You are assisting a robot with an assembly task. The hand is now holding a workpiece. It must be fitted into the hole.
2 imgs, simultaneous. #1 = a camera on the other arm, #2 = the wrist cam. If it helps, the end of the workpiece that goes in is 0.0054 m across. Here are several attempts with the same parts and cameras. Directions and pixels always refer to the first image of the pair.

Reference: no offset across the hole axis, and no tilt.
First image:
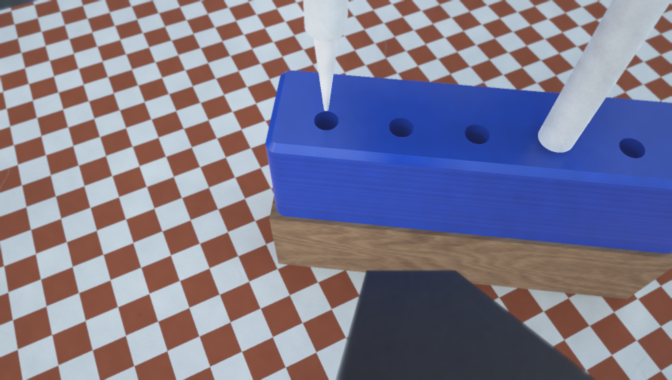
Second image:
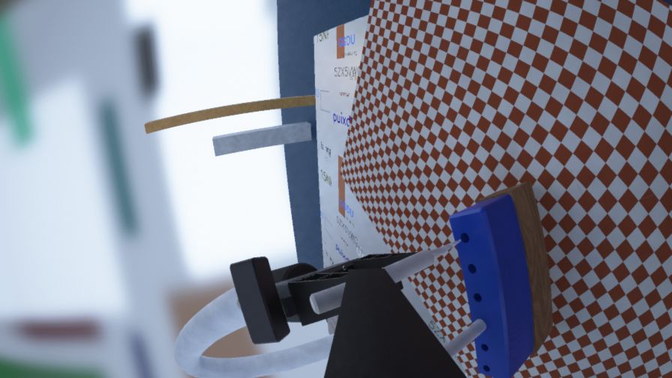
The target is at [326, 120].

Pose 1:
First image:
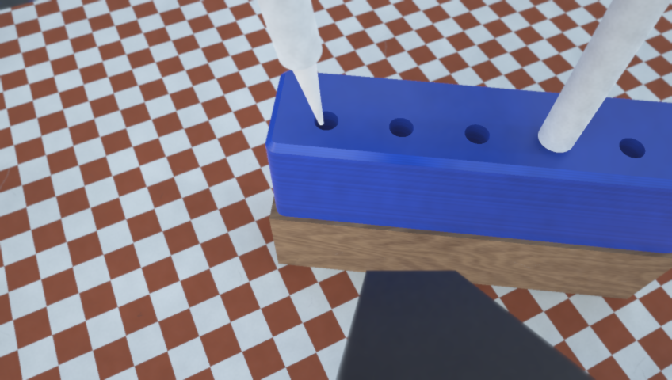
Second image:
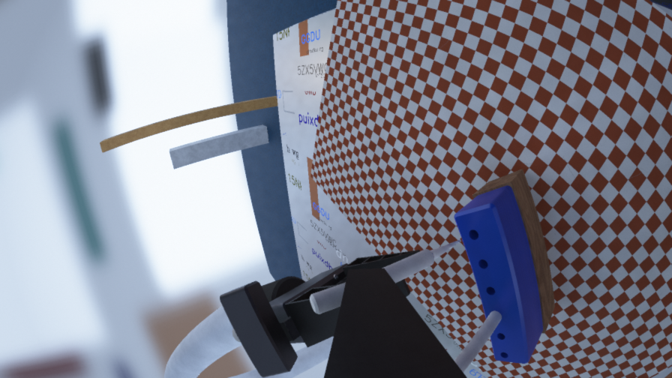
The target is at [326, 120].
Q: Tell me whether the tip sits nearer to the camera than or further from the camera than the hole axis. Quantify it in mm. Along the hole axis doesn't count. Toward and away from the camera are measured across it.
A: nearer, 6 mm

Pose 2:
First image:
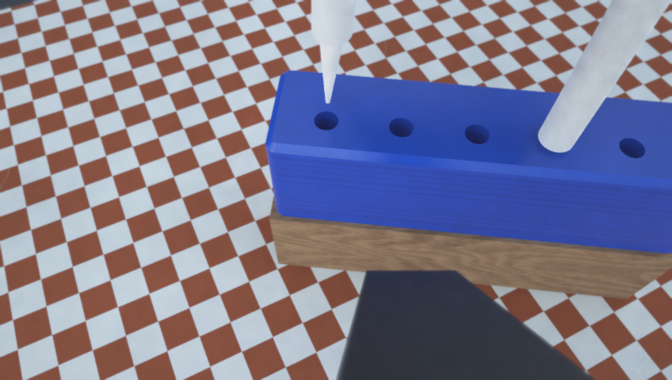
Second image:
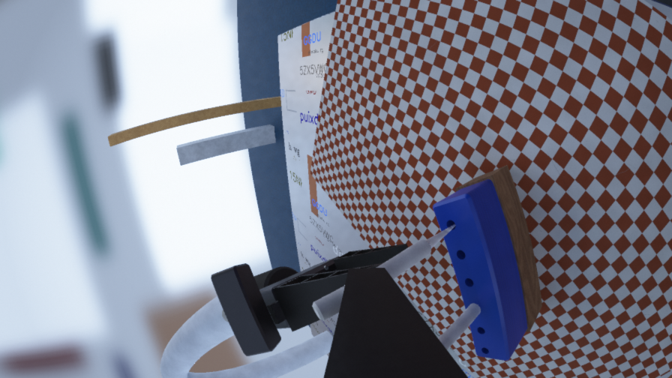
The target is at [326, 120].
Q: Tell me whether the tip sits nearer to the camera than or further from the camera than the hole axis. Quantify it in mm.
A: further, 4 mm

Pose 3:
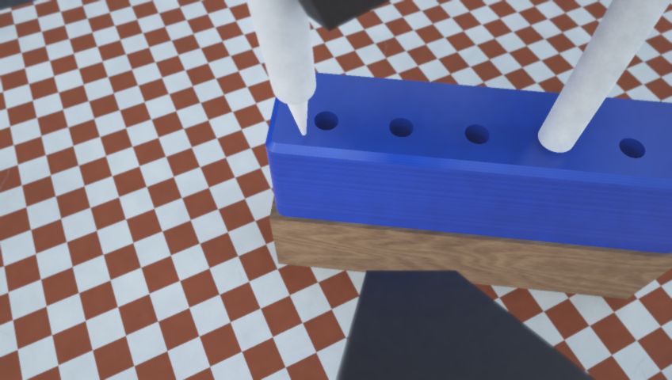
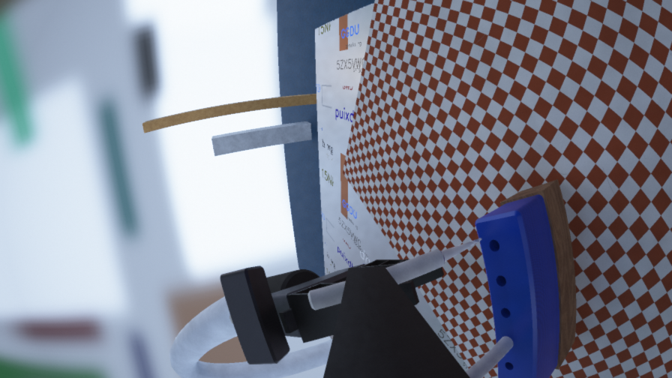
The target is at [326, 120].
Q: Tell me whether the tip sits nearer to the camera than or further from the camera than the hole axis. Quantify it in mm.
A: nearer, 5 mm
